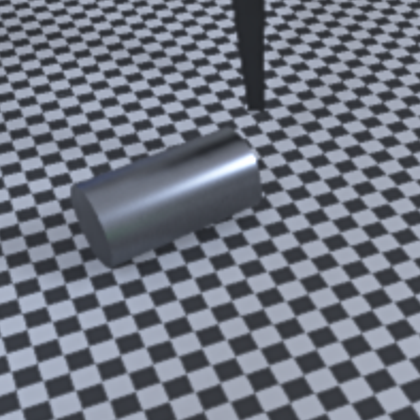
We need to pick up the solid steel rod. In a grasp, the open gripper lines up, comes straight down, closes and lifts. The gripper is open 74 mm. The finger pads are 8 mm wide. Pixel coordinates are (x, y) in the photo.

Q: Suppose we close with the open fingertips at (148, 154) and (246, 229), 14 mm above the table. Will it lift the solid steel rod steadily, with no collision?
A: Yes.
